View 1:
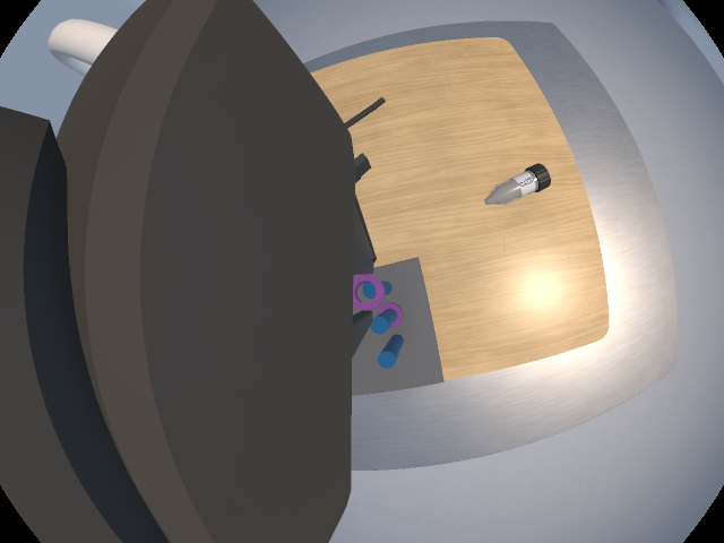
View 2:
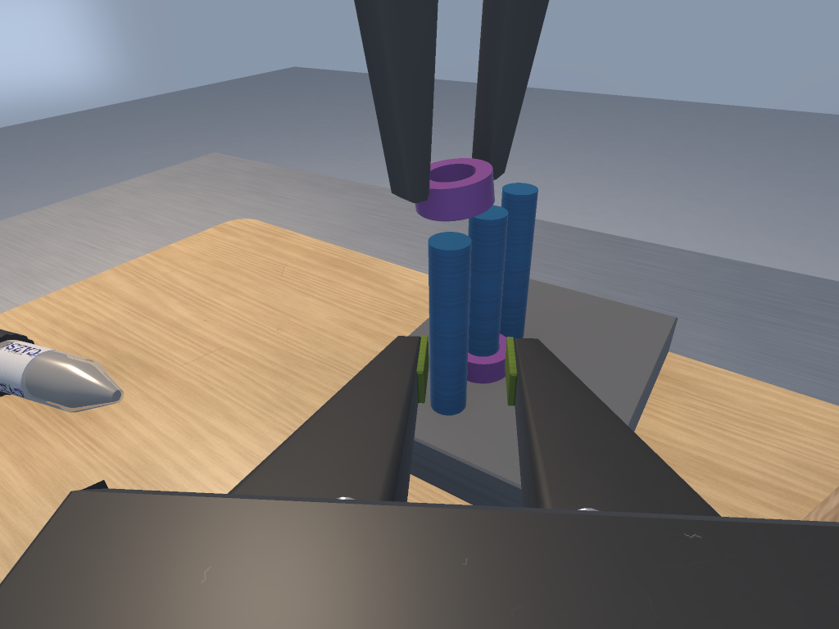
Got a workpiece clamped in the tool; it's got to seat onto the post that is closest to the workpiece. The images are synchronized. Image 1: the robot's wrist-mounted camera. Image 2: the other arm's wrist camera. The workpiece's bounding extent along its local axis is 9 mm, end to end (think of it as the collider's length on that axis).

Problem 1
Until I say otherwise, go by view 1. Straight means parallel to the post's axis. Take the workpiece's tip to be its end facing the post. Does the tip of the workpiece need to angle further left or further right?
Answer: Further right
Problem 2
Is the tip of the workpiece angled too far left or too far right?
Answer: Too far left
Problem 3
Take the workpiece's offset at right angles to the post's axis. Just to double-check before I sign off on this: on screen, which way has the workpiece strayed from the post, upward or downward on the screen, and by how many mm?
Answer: Downward, 1.7 mm
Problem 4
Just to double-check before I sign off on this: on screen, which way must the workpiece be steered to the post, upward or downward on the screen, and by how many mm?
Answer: Upward, 1.7 mm
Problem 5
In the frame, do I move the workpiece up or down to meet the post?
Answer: up
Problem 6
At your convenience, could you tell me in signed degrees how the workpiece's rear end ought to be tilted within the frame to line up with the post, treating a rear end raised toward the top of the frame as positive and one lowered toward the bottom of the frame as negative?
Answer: -6°
